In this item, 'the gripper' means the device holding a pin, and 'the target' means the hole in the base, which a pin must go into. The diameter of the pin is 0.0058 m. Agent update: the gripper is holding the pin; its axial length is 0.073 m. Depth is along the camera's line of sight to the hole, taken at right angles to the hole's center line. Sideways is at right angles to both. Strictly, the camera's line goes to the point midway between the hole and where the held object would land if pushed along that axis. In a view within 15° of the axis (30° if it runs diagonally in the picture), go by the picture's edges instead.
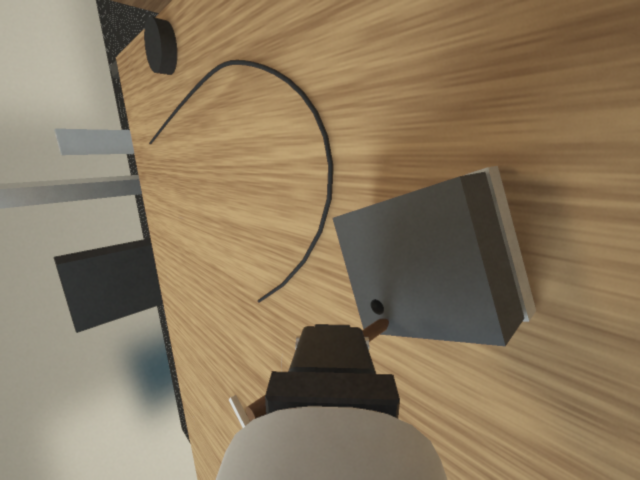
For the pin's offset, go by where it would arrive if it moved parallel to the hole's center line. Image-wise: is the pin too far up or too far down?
Too far down
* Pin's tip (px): [386, 321]
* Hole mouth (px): [377, 307]
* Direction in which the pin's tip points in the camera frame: [0.72, -0.22, 0.66]
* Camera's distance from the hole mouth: 14.8 cm

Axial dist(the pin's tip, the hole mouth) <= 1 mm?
Yes
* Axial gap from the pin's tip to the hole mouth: 0 mm
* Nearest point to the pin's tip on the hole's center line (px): [376, 307]
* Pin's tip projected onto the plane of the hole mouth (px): [386, 321]
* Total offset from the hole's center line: 8 mm
